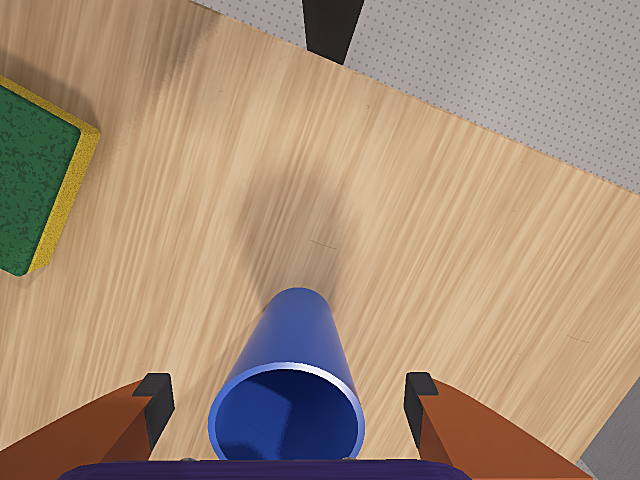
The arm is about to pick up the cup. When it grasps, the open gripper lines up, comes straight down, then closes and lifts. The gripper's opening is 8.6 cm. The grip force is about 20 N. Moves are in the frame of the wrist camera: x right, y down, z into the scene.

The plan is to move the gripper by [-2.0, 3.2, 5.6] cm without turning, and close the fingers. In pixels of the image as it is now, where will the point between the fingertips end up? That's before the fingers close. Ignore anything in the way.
[261, 404]

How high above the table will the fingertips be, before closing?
9.4 cm

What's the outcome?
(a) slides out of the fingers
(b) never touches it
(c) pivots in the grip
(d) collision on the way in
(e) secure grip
d

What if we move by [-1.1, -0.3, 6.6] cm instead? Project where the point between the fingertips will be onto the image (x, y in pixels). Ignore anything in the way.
[280, 333]

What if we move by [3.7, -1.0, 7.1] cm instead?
[364, 320]
